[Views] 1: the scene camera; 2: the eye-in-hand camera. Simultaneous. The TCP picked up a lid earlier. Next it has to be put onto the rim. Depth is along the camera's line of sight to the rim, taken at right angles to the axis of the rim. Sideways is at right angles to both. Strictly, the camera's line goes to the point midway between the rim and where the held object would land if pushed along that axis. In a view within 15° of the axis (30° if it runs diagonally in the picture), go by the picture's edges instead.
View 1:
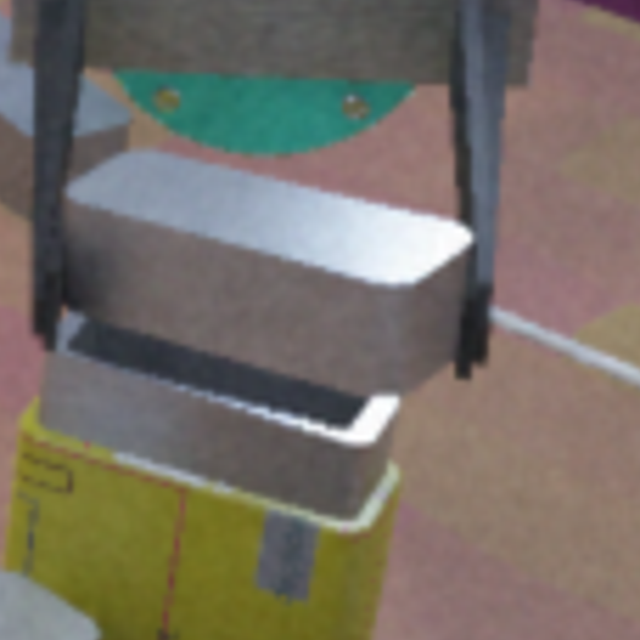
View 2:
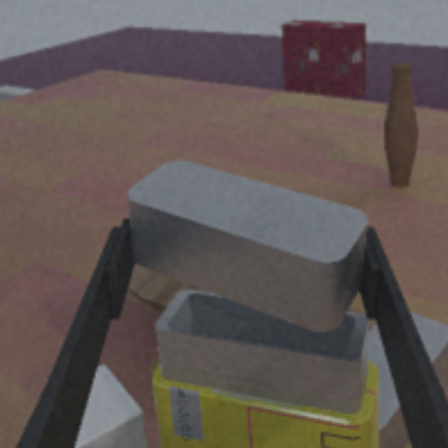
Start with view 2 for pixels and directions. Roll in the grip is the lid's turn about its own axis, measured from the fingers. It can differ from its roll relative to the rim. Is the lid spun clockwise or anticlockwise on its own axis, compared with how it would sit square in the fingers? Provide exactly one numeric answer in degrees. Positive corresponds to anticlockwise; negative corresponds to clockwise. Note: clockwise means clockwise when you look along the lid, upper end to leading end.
-28
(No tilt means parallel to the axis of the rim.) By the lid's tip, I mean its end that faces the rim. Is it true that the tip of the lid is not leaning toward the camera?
Yes
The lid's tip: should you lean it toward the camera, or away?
toward
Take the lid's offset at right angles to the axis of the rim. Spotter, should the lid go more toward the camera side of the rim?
Yes
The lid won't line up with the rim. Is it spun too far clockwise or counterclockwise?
It's spun 10° too far clockwise.
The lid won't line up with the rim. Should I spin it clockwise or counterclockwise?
Spin it 10° counterclockwise.
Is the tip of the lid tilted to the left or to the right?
The tip is tilted to the left.
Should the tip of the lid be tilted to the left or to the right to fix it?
The tip should be tilted to the right.
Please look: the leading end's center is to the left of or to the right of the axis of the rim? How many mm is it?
3.8 mm left
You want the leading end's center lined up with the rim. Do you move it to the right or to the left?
right
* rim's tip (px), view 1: [220, 367]
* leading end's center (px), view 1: [255, 327]
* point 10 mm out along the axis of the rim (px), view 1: [228, 316]
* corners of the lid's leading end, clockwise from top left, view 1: [47, 307], [129, 254], [472, 348], [394, 407]
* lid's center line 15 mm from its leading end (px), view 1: [260, 242]
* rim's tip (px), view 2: [260, 322]
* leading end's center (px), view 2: [242, 269]
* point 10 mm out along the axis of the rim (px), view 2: [258, 289]
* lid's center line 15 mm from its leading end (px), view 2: [243, 222]
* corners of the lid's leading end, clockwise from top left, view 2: [123, 260], [175, 216], [366, 278], [331, 339]
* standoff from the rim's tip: 12.3 mm
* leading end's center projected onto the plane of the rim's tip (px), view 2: [245, 308]
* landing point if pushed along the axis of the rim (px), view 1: [245, 390]
